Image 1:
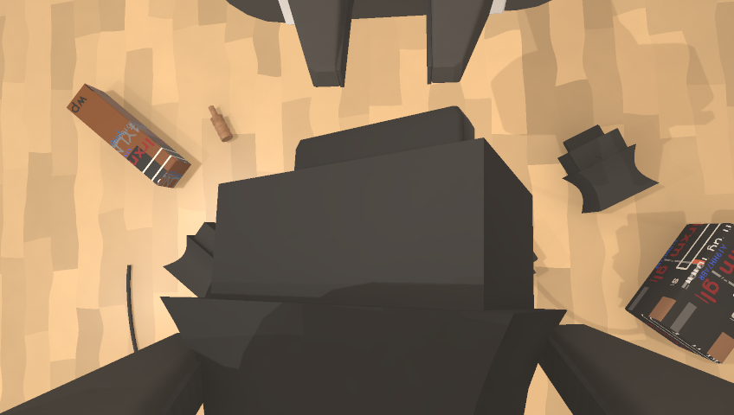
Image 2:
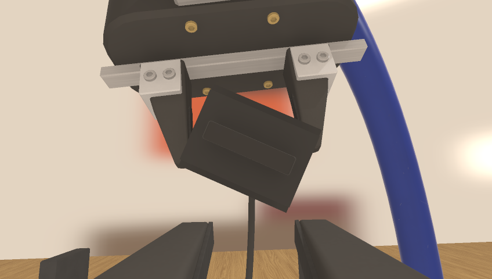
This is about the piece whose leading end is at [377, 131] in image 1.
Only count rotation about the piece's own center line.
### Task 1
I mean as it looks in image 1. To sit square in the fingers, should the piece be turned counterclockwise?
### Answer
No
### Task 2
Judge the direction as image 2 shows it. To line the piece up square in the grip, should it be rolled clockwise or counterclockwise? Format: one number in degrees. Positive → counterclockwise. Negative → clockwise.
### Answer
30
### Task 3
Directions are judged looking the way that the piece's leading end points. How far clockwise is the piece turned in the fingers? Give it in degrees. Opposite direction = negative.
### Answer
-30
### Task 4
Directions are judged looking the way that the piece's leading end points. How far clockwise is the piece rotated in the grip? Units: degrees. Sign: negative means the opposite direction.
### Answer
-30
